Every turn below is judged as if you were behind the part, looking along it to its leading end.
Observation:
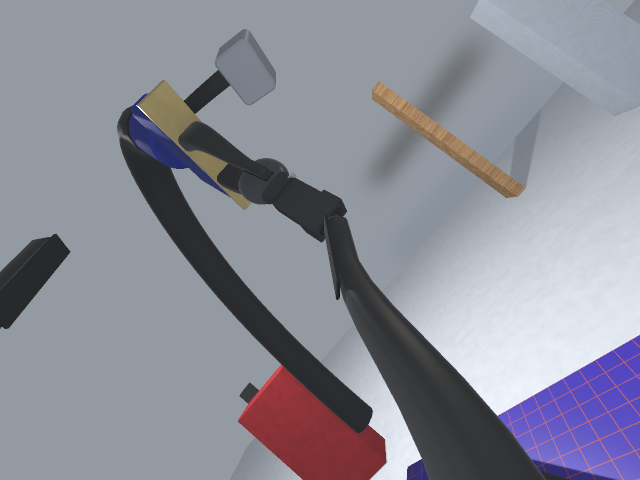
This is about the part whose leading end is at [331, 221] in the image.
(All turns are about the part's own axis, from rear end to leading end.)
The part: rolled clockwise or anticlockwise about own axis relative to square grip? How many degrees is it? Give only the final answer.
2° clockwise
